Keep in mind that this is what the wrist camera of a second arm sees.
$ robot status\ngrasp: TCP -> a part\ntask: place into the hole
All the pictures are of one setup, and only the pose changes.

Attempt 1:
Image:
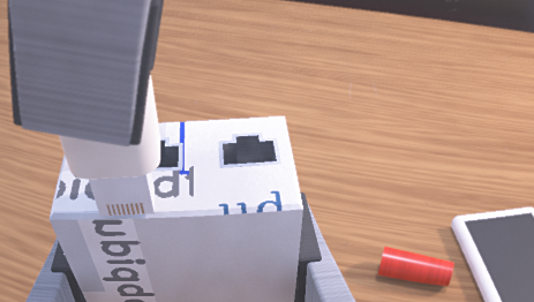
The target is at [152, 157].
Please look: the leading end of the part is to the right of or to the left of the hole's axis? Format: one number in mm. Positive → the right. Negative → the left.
-7.7
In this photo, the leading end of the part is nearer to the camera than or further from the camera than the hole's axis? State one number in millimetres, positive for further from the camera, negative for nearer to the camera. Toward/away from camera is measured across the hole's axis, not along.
-12.8
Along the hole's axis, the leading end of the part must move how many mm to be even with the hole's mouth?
0.1 mm

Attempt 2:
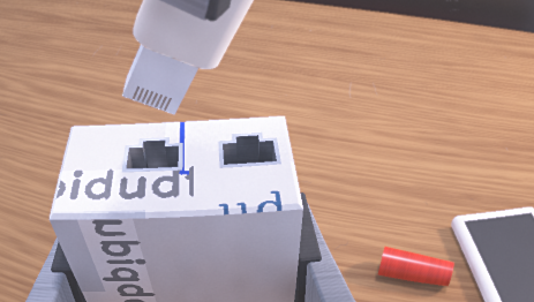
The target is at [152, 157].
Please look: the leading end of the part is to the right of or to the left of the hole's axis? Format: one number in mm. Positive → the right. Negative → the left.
1.6
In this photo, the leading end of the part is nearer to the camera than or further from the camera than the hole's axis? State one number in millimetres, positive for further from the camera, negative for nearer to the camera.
0.0
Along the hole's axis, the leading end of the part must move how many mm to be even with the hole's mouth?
17.7 mm

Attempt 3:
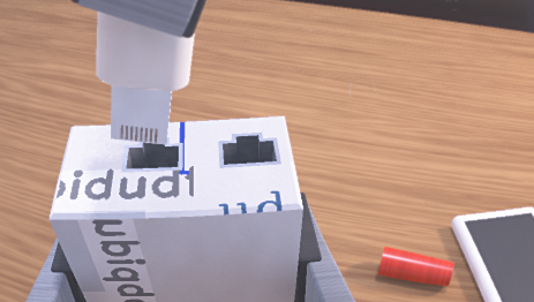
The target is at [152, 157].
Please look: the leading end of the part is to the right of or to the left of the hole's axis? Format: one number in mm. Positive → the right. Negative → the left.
-1.8
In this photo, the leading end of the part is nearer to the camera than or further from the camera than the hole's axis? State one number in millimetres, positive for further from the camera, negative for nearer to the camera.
-5.2
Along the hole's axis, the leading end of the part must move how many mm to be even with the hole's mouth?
12.7 mm

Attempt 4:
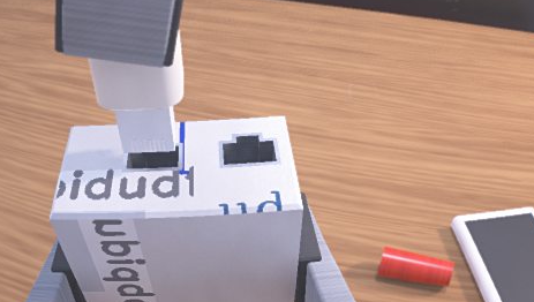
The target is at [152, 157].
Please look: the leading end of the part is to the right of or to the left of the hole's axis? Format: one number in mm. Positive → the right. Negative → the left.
0.0
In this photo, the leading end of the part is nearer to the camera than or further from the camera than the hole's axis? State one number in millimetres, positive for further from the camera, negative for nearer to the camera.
0.0
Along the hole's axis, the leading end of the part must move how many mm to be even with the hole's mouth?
4.7 mm

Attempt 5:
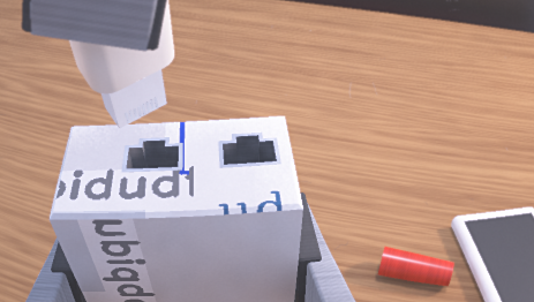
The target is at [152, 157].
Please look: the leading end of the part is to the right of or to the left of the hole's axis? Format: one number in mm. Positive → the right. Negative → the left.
-1.7
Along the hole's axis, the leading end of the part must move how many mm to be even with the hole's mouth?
15.5 mm

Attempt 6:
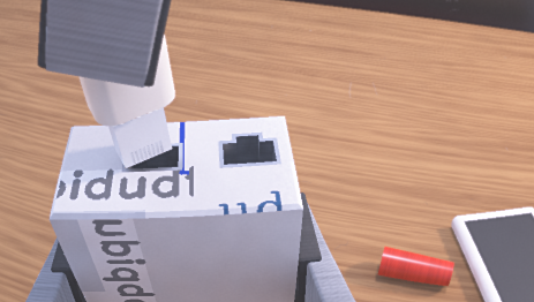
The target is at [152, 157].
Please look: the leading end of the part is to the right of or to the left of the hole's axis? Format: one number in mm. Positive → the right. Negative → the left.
-1.7
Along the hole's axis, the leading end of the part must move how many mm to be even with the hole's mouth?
2.3 mm

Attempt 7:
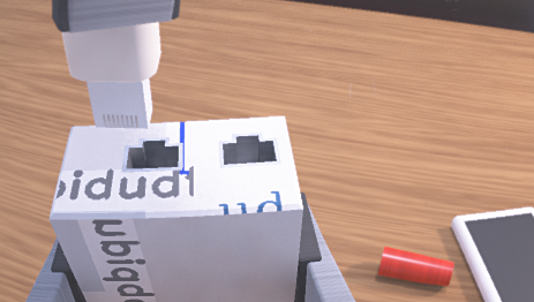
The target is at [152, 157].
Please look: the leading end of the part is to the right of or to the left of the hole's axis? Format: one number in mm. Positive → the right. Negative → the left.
-4.7
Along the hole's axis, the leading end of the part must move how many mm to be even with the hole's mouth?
12.1 mm
